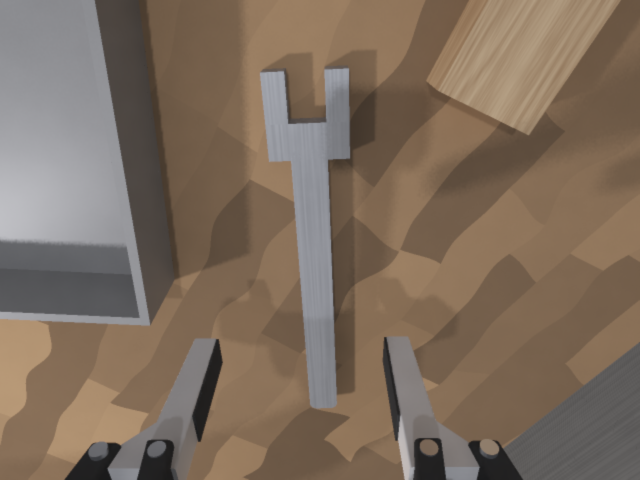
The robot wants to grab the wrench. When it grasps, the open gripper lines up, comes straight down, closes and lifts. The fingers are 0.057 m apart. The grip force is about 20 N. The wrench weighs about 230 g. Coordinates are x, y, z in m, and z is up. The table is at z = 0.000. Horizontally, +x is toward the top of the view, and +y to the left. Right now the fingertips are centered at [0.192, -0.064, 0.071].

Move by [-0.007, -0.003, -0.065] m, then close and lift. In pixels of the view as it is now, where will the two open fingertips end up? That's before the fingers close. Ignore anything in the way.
[256, 269] and [372, 267]

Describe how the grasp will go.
It's held firmly, and lifts cleanly.

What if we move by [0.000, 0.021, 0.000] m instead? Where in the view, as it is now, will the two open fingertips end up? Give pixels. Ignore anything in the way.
[162, 350] and [323, 348]

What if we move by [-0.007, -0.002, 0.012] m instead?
[221, 391] and [391, 389]

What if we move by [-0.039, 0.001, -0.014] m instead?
[236, 398] and [371, 397]

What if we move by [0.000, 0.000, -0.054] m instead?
[245, 268] and [369, 266]

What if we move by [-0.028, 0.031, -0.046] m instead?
[183, 326] and [303, 325]

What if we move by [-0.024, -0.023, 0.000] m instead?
[288, 398] and [439, 397]

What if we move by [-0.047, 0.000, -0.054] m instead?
[252, 347] and [364, 346]

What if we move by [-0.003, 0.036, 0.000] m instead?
[121, 355] and [281, 354]
